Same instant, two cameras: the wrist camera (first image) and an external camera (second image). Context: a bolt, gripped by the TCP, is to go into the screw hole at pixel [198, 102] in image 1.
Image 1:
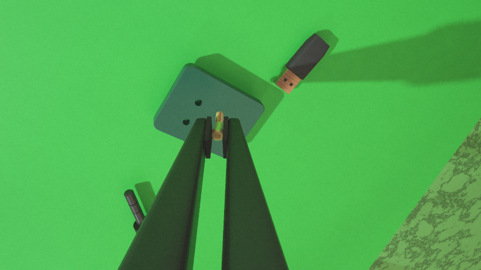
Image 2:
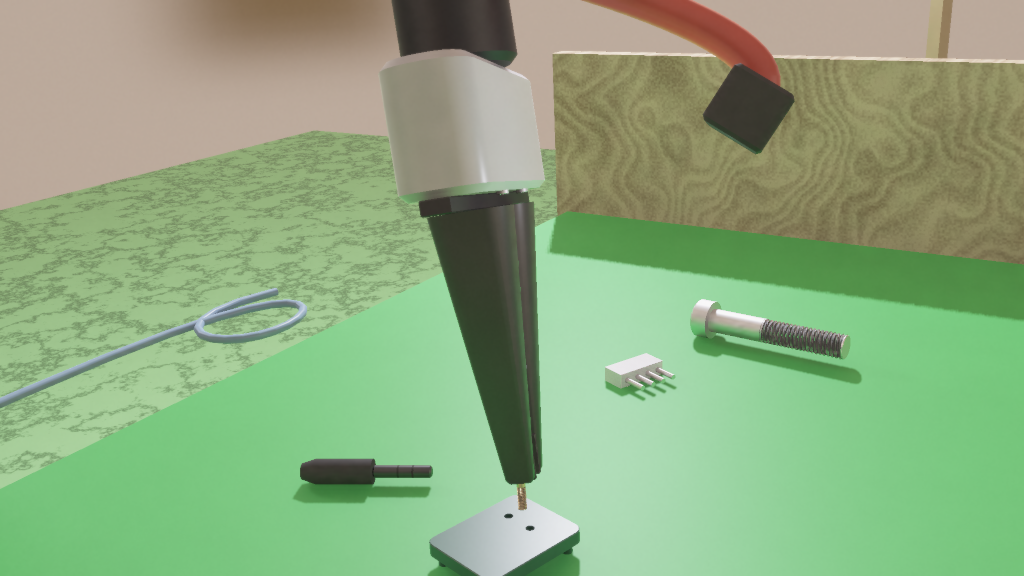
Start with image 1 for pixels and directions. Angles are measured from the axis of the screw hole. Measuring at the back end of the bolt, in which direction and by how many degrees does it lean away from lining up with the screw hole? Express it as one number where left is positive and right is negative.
+14°
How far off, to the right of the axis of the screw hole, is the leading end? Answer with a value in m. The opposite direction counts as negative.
0.0091
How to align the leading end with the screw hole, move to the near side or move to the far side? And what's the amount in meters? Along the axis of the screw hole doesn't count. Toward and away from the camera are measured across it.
Near side, 0.0027 m
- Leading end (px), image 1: (219, 114)
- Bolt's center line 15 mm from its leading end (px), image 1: (218, 130)
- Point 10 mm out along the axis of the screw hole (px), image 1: (200, 110)
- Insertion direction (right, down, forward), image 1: [-0.22, -0.51, 0.83]
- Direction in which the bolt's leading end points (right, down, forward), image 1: [0.00, -0.58, 0.81]
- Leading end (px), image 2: (522, 508)
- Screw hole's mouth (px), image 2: (530, 528)
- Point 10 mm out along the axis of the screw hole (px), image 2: (529, 508)
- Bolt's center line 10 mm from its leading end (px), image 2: (521, 486)
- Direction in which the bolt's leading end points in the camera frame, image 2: [0.07, 0.99, 0.10]
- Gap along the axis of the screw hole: 0.0155 m
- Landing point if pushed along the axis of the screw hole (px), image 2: (524, 540)
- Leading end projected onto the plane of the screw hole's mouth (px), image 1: (215, 102)
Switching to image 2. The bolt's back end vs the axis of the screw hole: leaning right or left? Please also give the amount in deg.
Left, 1 deg
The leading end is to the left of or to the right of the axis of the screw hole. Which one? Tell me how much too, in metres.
Left, 0.0028 m
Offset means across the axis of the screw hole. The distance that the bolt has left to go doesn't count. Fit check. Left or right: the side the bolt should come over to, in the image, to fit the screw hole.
Right
